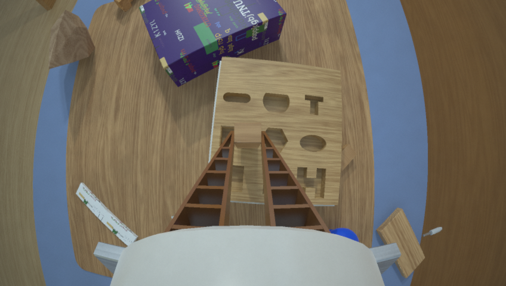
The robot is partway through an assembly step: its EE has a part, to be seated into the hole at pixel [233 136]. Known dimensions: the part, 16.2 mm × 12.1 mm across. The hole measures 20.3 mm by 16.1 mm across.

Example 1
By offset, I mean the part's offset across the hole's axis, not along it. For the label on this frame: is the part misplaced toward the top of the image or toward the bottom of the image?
Bottom
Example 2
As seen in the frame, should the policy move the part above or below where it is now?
Above
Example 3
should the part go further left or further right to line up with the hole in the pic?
further left
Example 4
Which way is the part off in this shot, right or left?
It's off to the right.
